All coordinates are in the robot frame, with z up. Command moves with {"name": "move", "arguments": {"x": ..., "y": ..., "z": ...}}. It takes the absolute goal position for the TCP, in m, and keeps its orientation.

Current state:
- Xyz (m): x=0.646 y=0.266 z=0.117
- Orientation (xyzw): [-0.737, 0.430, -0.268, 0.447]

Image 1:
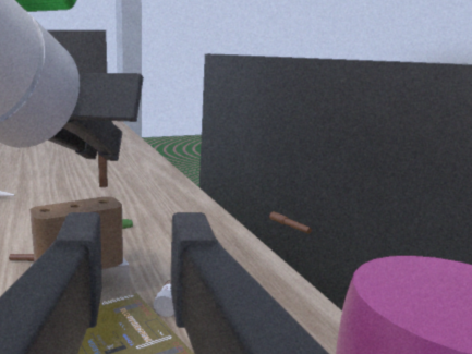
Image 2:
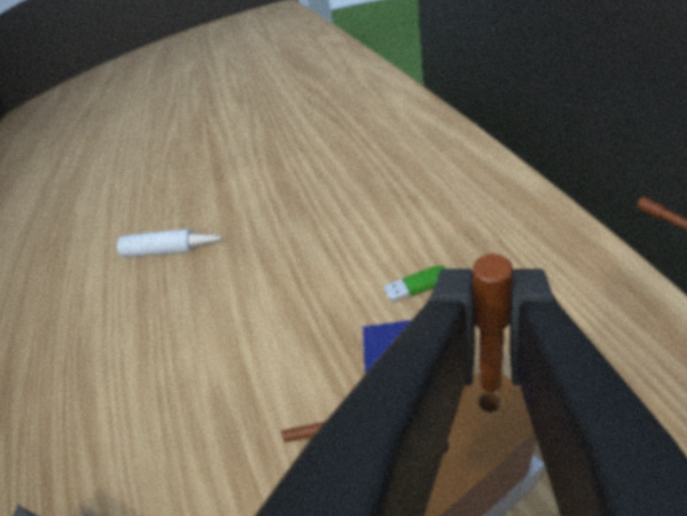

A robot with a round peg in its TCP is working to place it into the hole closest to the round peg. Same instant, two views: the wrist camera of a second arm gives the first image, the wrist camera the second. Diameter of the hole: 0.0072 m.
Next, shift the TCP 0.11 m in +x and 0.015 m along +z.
{"name": "move", "arguments": {"x": 0.756, "y": 0.266, "z": 0.132}}
